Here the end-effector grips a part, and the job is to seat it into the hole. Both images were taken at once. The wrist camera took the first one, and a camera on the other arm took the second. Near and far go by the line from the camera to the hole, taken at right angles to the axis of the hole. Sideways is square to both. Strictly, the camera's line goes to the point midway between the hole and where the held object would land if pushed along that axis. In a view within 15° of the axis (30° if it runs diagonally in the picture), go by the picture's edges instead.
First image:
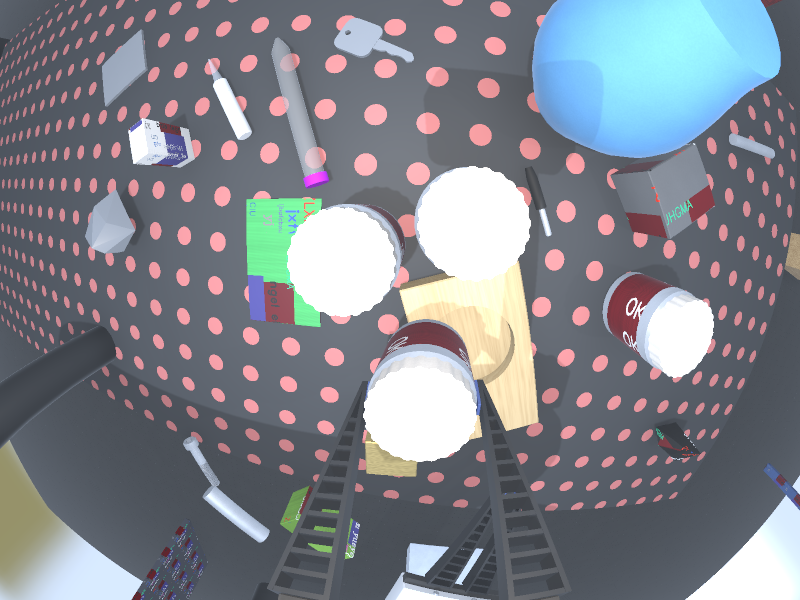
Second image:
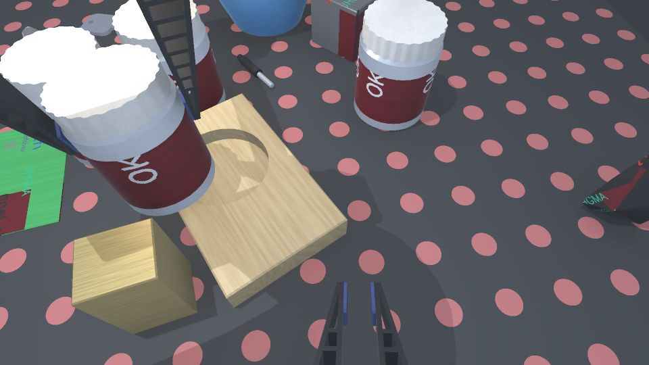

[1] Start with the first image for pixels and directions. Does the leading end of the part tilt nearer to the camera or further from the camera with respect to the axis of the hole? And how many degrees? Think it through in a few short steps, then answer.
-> Leading end at (426, 358)
50 mm back along its center line: (422, 396)
If it were straight, that would be at (427, 403)
The difference has a component of 7.9 px nearer to the camera
At about 1.75 px/mm, that's 7.9 / 1.75 = 4.5 mm
Its back end leans asin(4.5 / 50) = 5° that way, so its leading end points further from the camera
So: Further, 5°

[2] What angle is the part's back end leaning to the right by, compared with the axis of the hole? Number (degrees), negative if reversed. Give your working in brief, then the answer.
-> Leading end at (426, 358)
50 mm back along its center line: (422, 396)
If it were straight, that would be at (427, 403)
The difference has a component of 3.8 px to the left
At about 2.11 px/mm, that's 3.8 / 2.11 = 1.8 mm
Its back end leans asin(1.8 / 50) = 2° that way, so its leading end points to the right
So: -2
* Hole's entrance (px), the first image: (471, 349)
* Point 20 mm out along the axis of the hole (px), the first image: (475, 364)
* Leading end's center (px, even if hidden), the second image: (172, 179)
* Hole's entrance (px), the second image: (221, 164)
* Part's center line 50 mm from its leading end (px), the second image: (126, 113)
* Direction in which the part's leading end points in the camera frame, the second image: [0.08, 0.59, 0.80]
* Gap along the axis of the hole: 4.1 mm
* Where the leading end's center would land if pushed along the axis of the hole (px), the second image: (174, 183)
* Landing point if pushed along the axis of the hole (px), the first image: (426, 355)

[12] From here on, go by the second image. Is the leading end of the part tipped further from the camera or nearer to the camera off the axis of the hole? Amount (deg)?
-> Nearer, 5°

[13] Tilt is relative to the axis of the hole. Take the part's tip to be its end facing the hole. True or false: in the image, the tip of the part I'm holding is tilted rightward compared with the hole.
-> True

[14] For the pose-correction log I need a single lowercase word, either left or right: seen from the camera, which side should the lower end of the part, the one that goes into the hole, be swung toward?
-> left
